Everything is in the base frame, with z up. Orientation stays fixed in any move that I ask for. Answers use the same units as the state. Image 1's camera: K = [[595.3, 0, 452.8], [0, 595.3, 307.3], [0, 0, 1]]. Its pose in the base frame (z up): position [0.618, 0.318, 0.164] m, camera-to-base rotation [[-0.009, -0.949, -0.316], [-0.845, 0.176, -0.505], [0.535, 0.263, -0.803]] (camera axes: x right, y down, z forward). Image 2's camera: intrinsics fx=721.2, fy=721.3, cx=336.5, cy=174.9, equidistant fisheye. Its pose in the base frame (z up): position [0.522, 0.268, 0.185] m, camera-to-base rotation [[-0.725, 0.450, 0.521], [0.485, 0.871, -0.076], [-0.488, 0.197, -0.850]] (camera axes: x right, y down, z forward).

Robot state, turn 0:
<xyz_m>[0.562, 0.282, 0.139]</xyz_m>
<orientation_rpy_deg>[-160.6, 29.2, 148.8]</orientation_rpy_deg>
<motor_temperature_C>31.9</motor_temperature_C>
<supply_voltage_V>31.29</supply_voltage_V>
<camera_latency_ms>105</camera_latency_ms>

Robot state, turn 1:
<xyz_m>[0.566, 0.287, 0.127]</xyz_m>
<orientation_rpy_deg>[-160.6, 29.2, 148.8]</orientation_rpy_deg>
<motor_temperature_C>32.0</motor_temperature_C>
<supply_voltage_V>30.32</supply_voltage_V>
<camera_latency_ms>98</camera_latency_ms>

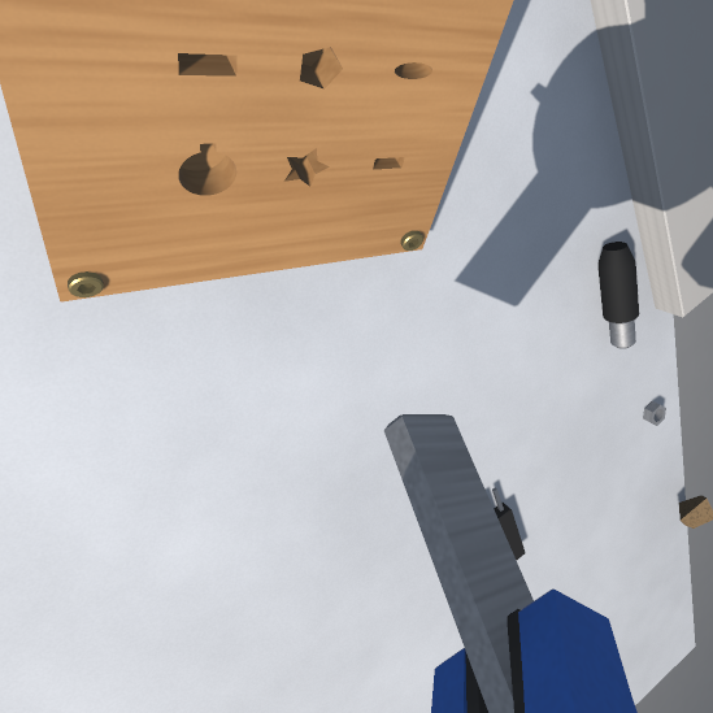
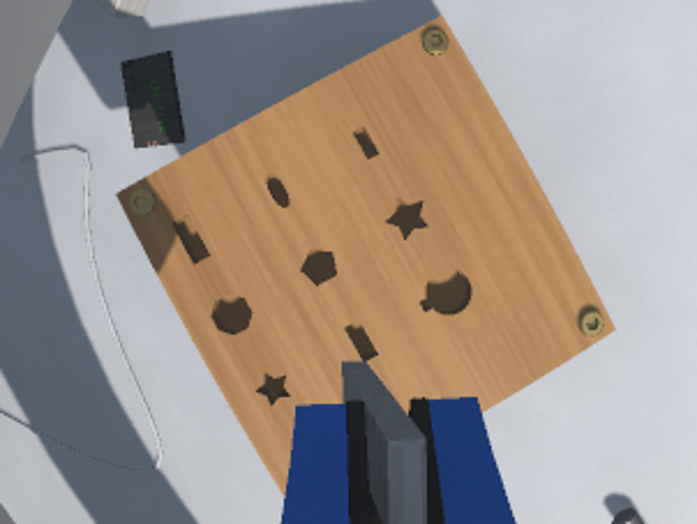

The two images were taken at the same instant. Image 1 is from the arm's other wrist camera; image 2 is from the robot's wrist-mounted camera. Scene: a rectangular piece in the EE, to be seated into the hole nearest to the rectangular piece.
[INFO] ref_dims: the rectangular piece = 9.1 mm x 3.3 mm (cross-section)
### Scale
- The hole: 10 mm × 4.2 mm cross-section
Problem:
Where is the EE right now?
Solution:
[0.566, 0.287, 0.127]
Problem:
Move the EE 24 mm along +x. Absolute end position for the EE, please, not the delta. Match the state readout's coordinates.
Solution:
[0.590, 0.287, 0.127]
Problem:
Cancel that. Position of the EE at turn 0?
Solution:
[0.562, 0.282, 0.139]
